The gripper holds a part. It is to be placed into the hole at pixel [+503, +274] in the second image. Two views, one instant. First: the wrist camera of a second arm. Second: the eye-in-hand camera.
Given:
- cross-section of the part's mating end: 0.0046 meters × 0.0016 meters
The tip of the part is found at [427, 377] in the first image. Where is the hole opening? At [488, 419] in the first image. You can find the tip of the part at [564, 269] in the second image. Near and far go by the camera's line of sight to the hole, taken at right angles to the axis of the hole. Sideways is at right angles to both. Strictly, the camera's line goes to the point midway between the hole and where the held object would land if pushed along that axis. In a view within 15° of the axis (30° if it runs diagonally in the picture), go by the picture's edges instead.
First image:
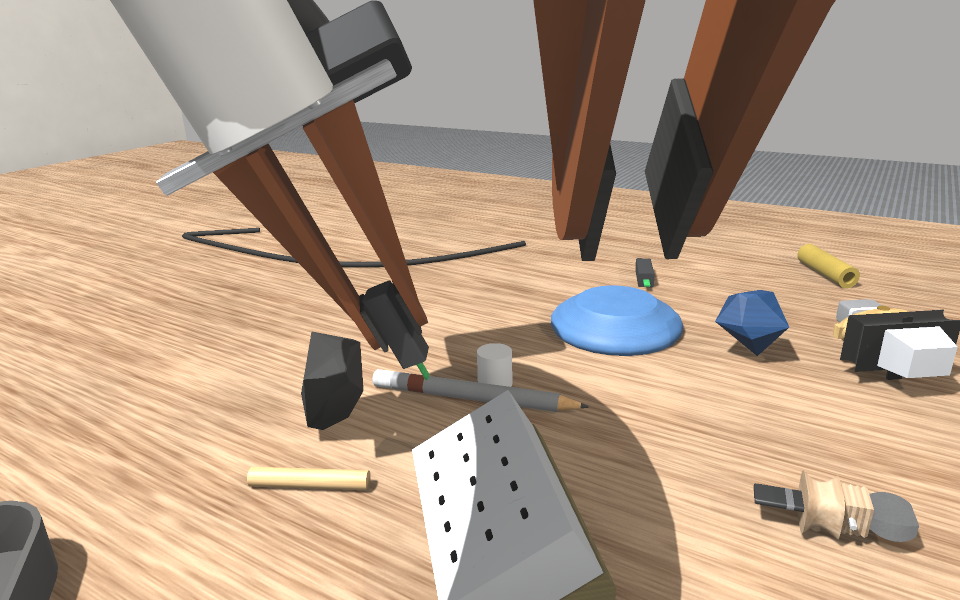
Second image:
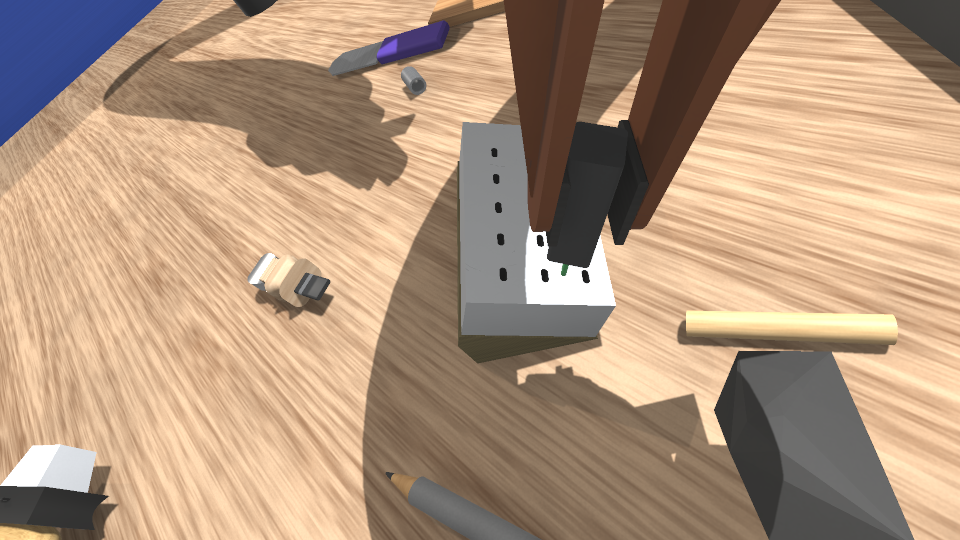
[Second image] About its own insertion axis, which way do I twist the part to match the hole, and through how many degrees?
Counterclockwise, through 16 degrees.
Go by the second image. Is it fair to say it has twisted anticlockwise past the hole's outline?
No
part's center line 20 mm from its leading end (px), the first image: [406, 340]
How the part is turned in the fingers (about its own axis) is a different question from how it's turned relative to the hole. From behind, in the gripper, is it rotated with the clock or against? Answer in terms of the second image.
with
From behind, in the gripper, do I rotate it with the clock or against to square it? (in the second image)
against
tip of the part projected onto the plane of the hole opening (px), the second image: [545, 312]
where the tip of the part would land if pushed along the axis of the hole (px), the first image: [457, 416]
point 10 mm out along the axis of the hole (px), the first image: [476, 402]
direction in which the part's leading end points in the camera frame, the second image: [0.00, 0.56, 0.83]
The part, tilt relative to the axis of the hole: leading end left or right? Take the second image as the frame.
right
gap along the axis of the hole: 24.8 mm
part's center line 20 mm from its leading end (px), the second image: [576, 224]
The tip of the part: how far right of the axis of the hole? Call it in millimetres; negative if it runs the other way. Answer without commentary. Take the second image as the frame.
17.3
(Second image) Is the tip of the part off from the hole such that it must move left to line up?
yes
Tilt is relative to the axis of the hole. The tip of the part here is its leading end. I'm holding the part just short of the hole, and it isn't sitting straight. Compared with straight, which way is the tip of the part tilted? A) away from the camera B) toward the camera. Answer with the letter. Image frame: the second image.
A
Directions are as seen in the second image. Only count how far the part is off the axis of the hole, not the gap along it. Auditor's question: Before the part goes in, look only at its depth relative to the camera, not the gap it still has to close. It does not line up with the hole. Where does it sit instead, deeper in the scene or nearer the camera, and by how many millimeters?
Nearer the camera, 9.3 mm
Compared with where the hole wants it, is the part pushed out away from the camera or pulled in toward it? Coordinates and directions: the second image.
Pulled in
